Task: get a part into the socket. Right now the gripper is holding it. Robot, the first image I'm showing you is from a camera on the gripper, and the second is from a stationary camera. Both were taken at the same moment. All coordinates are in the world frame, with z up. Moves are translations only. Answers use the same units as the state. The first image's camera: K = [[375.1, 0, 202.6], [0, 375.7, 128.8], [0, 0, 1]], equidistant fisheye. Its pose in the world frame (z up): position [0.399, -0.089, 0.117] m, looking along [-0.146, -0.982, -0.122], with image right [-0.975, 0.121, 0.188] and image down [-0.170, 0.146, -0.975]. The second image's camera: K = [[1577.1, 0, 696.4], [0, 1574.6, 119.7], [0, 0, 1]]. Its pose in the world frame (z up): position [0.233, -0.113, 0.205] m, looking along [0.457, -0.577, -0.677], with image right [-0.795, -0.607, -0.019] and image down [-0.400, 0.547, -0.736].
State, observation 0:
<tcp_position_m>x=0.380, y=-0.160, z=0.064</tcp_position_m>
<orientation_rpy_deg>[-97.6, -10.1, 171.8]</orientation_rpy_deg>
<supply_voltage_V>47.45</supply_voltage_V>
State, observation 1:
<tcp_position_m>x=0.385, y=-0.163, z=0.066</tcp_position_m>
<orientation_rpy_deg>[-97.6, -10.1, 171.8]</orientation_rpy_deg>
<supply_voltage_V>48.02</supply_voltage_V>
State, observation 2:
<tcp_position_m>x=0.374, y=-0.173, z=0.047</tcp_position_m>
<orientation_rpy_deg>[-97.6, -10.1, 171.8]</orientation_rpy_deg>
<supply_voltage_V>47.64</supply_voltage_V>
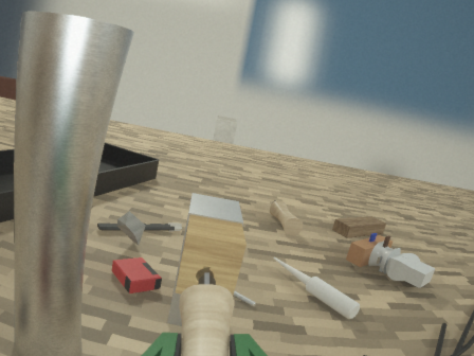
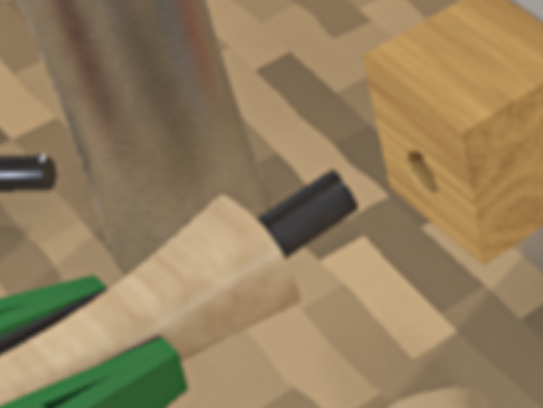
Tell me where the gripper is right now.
x=0.374, y=-0.173, z=0.047
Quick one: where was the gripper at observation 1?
x=0.385, y=-0.163, z=0.066
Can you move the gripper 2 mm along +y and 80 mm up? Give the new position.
x=0.374, y=-0.171, z=0.127
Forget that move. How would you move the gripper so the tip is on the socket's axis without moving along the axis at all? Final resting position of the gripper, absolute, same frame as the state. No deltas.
x=0.374, y=-0.173, z=0.042
